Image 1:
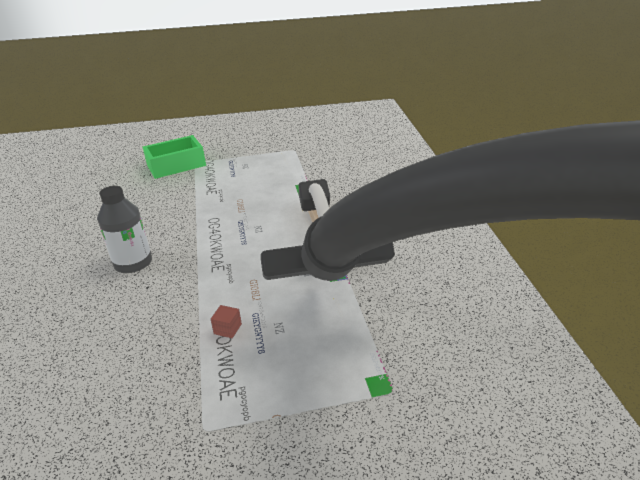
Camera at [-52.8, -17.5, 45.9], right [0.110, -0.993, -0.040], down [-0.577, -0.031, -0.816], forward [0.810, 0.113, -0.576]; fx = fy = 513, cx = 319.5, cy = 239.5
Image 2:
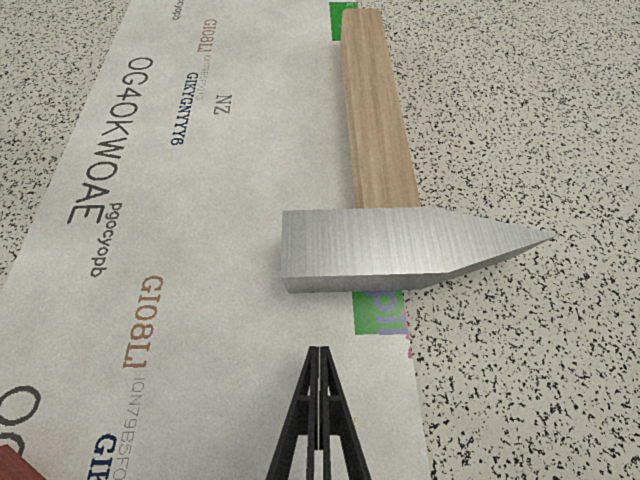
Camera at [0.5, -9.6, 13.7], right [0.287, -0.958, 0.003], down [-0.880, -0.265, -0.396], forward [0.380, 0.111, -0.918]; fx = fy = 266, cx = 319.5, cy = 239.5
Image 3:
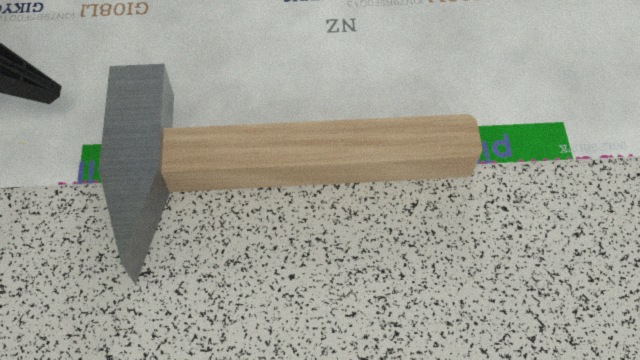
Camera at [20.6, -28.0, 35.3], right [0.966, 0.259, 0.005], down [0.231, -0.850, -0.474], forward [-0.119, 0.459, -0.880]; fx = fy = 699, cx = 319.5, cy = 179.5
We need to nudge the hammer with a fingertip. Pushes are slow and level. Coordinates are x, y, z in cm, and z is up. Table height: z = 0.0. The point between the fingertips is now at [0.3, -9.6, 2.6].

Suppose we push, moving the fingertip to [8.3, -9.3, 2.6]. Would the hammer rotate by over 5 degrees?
Yes.
